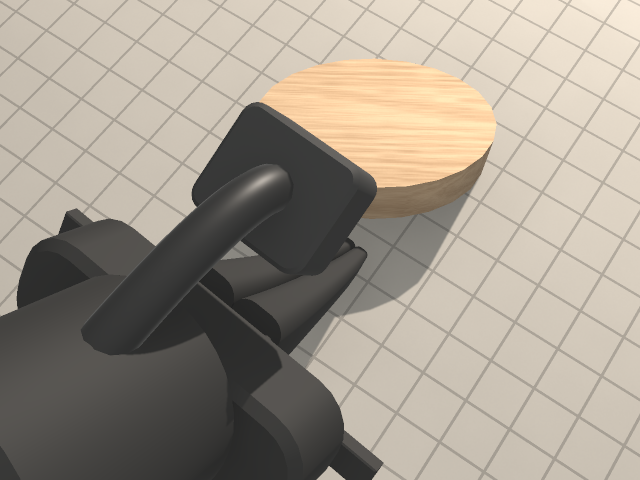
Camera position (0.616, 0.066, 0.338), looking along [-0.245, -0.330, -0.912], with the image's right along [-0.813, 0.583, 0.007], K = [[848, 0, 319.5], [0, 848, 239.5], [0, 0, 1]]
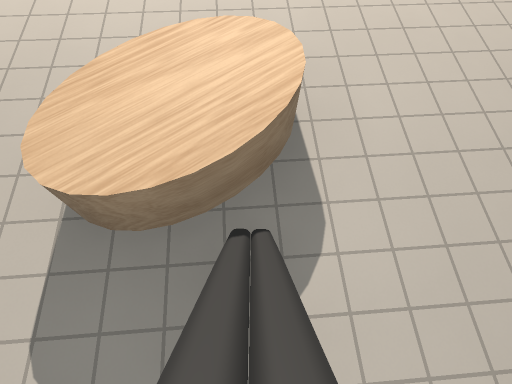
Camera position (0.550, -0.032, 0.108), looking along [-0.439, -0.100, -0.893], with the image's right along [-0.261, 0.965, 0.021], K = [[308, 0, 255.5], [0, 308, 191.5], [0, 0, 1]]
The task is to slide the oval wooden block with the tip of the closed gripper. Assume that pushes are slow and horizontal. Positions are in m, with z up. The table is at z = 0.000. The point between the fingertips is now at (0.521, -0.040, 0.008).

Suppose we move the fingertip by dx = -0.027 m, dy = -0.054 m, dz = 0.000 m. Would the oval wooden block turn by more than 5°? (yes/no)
yes

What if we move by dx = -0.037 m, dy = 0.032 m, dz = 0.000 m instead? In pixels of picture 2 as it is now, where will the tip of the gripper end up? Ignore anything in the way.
(359, 175)

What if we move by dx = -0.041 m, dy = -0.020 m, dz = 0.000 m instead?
(230, 135)

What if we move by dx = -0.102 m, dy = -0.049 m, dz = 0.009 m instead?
(209, 9)
